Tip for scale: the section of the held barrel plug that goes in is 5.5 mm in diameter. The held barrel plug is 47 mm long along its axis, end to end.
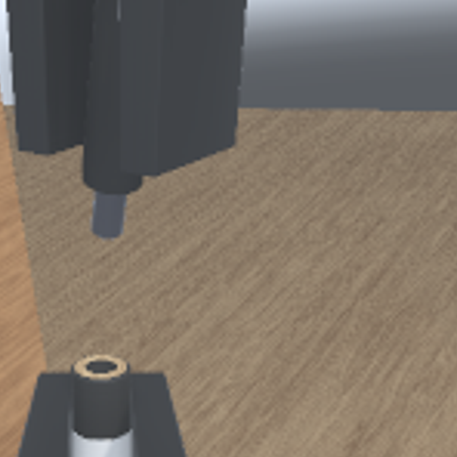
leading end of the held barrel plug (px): x=106, y=233
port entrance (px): x=100, y=366
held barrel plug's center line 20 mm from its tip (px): x=117, y=129
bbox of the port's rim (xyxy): [84, 359, 117, 374]
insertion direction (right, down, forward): [0.01, 0.90, 0.43]
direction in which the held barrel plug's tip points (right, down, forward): [-0.08, 0.75, 0.66]
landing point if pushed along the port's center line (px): x=108, y=362

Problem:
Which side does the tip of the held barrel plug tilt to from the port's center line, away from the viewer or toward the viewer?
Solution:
away

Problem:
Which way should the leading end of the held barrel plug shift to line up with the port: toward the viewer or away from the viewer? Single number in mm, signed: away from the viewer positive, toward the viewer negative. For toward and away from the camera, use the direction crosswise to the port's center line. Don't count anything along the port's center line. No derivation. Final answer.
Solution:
-2

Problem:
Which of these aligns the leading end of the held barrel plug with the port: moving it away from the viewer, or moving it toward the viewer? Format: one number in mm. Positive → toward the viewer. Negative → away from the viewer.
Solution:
2

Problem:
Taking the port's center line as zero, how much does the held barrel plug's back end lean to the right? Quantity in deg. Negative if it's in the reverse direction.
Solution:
5.3

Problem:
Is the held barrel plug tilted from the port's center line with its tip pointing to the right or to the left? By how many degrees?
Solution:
left, 5.3°
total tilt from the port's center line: 17.0°
